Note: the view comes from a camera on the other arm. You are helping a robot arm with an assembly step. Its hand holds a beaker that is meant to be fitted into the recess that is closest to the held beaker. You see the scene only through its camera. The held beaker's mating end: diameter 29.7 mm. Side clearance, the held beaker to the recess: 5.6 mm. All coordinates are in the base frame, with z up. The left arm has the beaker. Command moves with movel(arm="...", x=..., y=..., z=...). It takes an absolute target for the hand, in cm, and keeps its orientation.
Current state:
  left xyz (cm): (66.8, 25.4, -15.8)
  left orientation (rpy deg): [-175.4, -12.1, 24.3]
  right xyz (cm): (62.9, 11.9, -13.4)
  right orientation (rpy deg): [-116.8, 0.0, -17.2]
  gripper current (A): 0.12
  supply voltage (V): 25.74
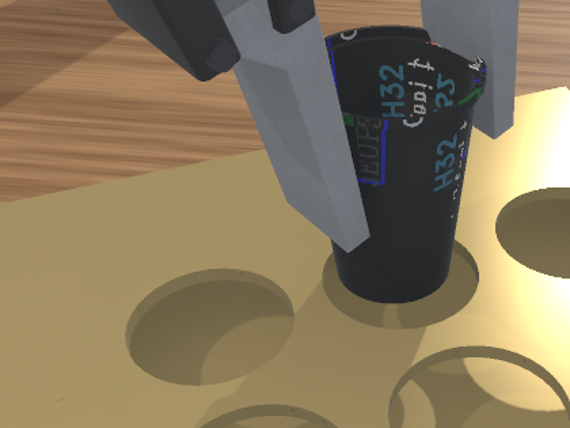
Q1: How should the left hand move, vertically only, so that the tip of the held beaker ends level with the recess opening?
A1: movel(arm="left", x=66.8, y=25.4, z=-15.8)
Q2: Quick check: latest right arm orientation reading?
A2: [-116.8, 0.0, -17.2]
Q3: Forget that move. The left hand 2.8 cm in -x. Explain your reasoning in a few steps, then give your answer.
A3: Now at (66.8, 25.4, -15.8)
Move by (-2.8, 0.0, 0.0)
x: 66.8 - 2.8 = 64.0
y: 25.4 + 0.0 = 25.4
z: -15.8 + 0.0 = -15.8
Final answer: movel(arm="left", x=64.0, y=25.4, z=-15.8)
